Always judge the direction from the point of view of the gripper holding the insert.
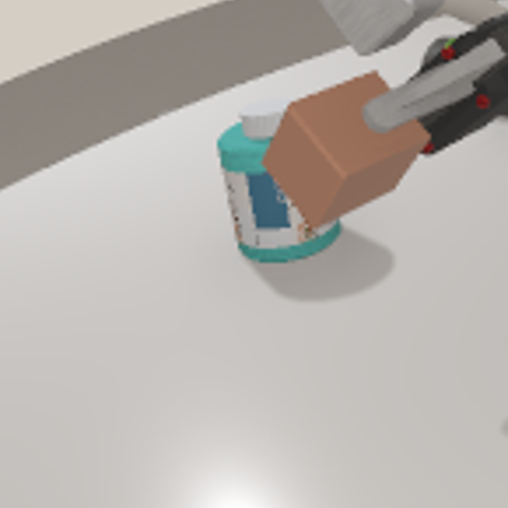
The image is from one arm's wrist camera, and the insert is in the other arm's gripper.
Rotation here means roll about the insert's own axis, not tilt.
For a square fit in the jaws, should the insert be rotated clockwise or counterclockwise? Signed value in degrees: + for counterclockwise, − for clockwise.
9.6
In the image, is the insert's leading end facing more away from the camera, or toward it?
Toward
